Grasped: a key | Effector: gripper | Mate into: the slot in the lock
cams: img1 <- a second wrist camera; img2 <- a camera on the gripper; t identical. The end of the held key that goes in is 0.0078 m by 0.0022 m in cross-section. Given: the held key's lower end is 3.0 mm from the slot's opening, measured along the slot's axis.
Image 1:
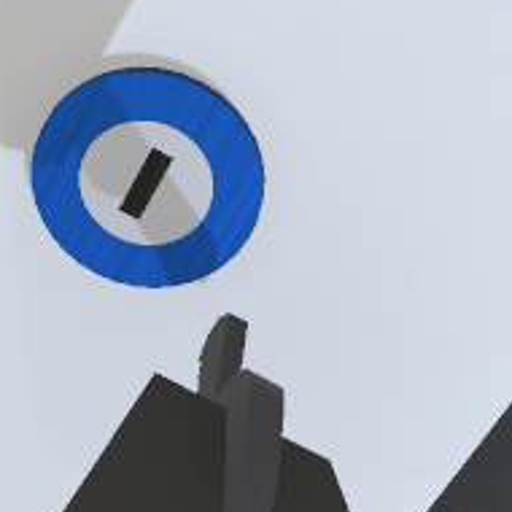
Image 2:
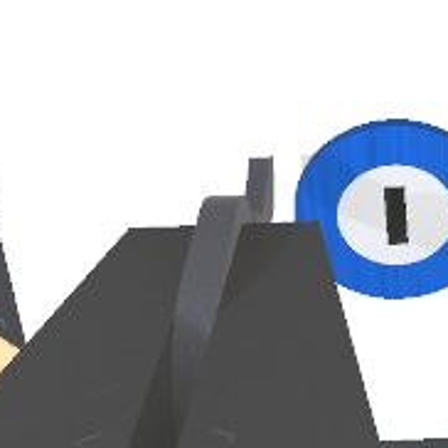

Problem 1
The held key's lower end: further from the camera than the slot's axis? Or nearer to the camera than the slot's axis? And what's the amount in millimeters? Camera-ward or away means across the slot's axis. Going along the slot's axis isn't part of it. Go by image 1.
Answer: further, 12.7 mm

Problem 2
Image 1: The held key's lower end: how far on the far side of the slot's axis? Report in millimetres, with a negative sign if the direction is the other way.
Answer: 12.7

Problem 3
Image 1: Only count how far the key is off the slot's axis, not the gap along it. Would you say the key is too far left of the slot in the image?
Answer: No

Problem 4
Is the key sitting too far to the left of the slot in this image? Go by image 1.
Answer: No
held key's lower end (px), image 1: x=222, y=330
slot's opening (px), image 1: x=145, y=184
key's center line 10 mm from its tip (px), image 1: x=213, y=382
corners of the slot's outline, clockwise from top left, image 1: x=152, y=146, x=174, y=158, x=139, y=220, x=118, y=209
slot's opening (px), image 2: x=396, y=215
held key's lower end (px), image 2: x=263, y=165
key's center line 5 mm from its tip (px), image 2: x=259, y=190
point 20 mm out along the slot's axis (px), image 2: x=396, y=324
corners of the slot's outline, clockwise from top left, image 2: x=383, y=187, x=404, y=185, x=408, y=243, x=388, y=244
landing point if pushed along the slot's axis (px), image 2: x=266, y=152
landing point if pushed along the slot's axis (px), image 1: x=225, y=316
